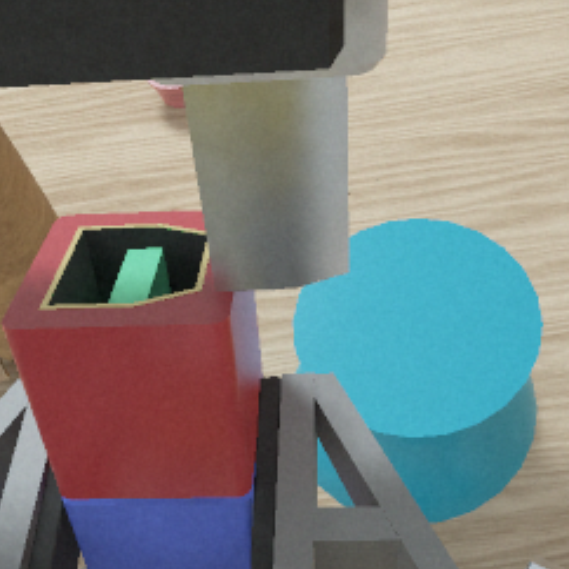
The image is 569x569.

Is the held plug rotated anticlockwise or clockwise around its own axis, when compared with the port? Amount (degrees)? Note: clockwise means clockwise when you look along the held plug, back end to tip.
anticlockwise, 1.1°

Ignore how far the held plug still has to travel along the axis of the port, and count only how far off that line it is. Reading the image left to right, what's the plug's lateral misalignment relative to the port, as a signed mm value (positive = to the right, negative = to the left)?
+9 mm

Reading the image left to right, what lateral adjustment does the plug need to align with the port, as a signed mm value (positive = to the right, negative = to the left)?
-9 mm

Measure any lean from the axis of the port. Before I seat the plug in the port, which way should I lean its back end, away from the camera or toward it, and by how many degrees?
Away from the camera, by 6.8 degrees.

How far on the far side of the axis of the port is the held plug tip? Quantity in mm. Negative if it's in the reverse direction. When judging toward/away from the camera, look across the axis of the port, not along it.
-2

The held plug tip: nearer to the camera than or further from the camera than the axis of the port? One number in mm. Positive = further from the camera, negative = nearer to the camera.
-2

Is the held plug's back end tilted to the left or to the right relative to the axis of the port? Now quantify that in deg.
left, 1.2°
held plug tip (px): (283, 248)
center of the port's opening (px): (133, 263)
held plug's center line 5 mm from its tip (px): (277, 169)
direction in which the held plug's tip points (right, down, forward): [0.06, 0.66, 0.75]
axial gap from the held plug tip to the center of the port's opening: 1 mm
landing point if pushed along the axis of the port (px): (284, 257)
